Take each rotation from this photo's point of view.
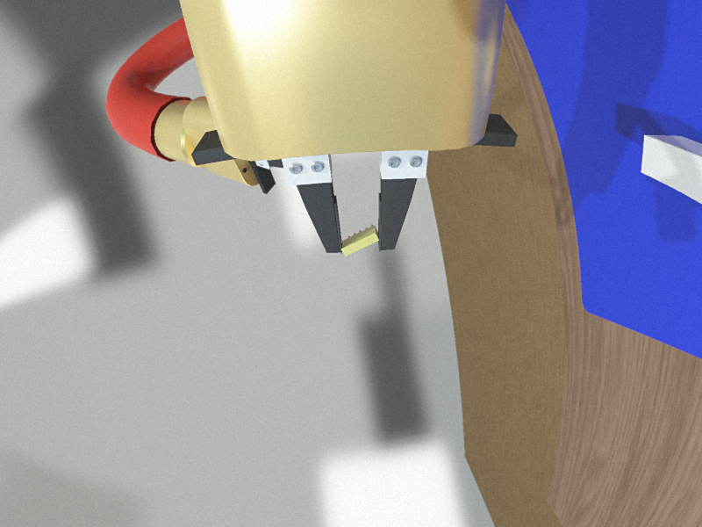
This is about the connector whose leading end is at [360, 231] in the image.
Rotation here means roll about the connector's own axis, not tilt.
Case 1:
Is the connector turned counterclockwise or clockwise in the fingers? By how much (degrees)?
counterclockwise, 24 degrees
